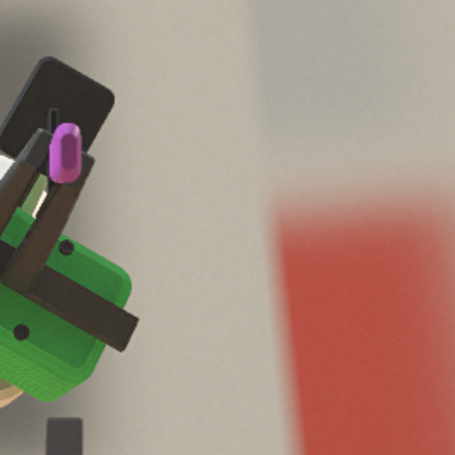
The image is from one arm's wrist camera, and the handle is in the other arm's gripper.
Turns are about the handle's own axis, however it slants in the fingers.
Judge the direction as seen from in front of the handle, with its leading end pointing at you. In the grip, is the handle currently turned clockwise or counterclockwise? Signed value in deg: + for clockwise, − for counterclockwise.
-30
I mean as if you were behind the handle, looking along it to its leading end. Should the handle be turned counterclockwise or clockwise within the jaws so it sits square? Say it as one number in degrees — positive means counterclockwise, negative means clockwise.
30
